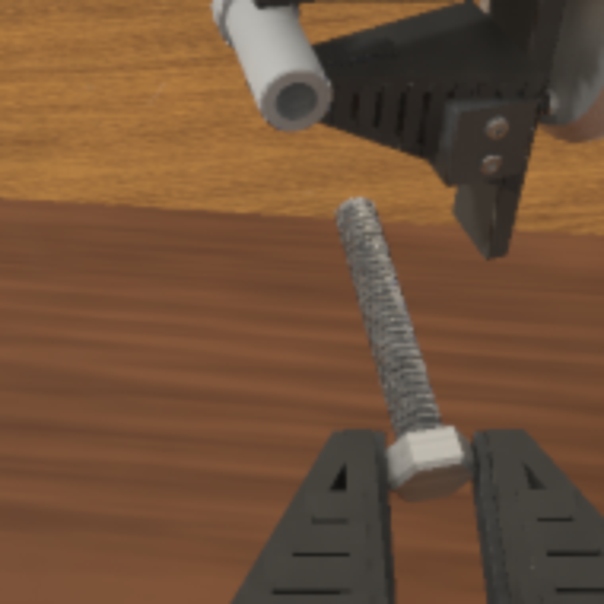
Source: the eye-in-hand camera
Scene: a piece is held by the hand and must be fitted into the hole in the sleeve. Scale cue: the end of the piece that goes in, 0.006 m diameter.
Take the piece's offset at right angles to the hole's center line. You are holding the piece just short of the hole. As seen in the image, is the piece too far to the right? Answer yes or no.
Yes

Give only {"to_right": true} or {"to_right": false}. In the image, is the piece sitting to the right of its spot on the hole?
{"to_right": true}

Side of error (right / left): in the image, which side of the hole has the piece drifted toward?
Right

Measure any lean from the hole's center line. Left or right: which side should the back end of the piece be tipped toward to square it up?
Right

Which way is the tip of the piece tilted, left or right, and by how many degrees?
Right, 6 degrees

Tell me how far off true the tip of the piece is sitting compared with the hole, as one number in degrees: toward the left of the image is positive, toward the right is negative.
-6°

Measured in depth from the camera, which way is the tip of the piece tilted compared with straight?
Toward the camera

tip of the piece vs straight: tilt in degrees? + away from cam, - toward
-7°

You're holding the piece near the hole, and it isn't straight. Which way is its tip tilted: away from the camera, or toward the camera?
toward
